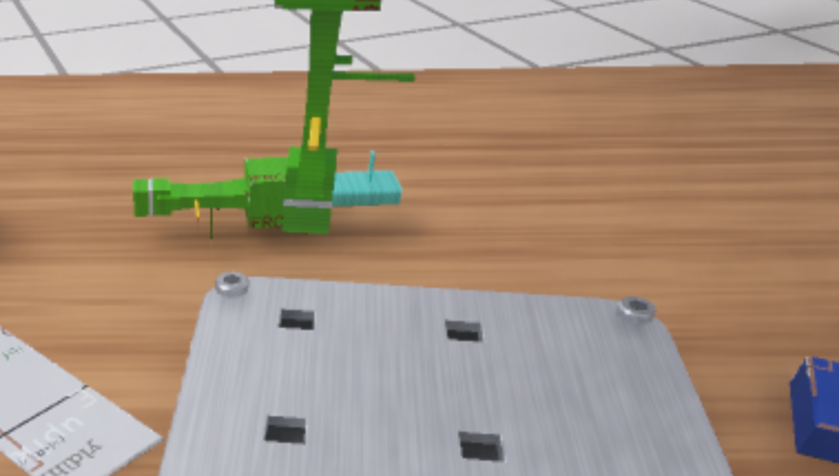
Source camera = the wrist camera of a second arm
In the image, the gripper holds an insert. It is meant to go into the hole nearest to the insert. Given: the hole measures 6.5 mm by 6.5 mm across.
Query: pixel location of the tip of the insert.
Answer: (306,222)
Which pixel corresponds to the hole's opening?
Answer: (285,428)
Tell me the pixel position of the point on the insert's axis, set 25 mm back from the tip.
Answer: (327,6)
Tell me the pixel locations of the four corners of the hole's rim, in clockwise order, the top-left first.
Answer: (267,414), (306,417), (304,443), (264,440)
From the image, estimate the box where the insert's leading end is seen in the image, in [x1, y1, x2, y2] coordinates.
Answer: [281, 210, 329, 234]
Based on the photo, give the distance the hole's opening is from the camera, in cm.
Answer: 13.4 cm
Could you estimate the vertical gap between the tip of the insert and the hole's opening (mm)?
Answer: 36 mm
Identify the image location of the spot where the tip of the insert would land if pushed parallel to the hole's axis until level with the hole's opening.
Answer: (285,428)
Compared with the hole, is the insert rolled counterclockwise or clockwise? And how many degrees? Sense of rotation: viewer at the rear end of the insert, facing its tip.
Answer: 0°
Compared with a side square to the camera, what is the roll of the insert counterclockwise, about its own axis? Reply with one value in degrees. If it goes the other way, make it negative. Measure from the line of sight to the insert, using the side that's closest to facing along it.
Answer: 0
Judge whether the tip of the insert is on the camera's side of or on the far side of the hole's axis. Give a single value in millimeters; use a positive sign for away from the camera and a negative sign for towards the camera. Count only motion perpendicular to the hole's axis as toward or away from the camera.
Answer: 0
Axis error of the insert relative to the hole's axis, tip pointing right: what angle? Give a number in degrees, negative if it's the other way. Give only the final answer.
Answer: 0
